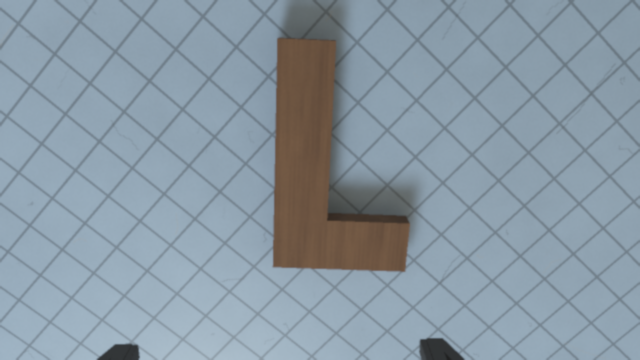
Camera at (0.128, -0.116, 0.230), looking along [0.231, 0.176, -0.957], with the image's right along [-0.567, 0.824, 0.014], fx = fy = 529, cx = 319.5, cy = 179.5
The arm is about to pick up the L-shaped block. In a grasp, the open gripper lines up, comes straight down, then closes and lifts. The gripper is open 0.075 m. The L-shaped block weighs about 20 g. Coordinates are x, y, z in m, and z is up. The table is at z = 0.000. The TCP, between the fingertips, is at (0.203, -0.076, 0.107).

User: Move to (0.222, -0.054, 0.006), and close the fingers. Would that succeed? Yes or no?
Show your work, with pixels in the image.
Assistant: Open fingertips: (227, 272) and (388, 270)
Their height above the table: 0.006 m
Way in: a finger hits the L-shaped block at (392, 270).
Answer: No

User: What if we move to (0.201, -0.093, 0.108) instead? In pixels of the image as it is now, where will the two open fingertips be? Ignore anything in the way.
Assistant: (85, 313) and (373, 308)

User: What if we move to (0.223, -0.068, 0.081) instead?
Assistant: (155, 358) and (384, 353)

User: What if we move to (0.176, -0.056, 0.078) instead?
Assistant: (266, 265) and (503, 261)
